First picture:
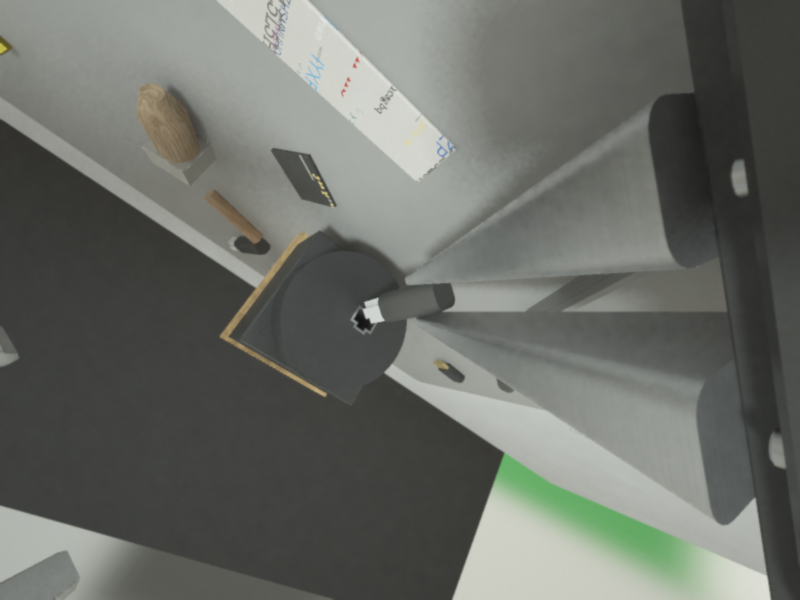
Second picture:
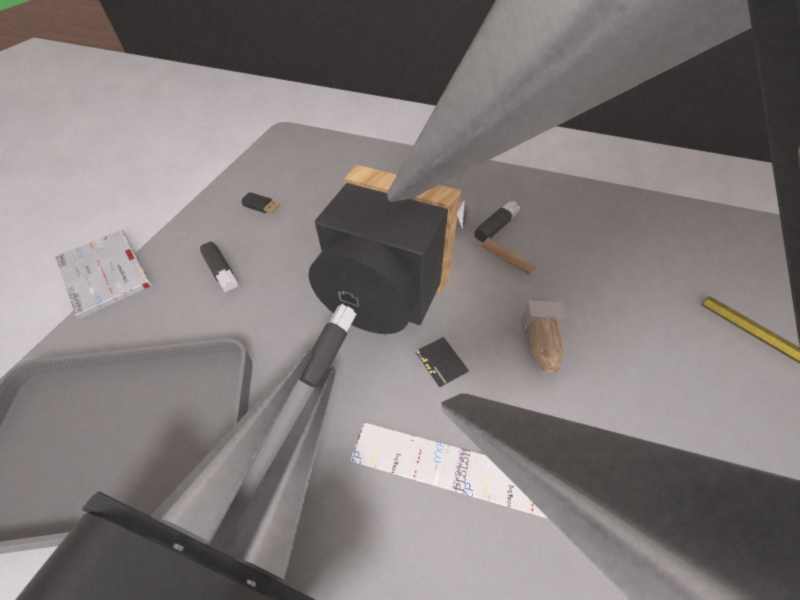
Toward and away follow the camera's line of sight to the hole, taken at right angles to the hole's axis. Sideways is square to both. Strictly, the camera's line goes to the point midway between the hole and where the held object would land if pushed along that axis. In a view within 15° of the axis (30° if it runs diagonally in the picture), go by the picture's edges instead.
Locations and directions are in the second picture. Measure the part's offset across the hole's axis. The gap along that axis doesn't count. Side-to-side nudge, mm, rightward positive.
-3.0 mm

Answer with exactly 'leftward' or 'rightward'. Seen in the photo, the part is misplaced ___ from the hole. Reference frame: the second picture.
rightward

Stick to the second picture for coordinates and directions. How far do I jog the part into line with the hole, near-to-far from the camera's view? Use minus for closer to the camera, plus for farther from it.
-4.2 mm

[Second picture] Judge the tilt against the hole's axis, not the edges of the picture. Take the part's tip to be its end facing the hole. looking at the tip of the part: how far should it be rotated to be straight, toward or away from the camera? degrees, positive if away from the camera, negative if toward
+7°

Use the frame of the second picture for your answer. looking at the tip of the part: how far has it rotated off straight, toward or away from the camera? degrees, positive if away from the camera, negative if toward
-7°

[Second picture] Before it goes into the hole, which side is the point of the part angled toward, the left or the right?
It's angled toward the left.

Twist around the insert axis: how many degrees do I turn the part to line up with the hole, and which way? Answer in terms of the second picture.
39°, counterclockwise

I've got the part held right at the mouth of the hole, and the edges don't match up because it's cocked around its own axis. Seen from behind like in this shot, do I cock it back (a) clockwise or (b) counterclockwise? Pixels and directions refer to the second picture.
b
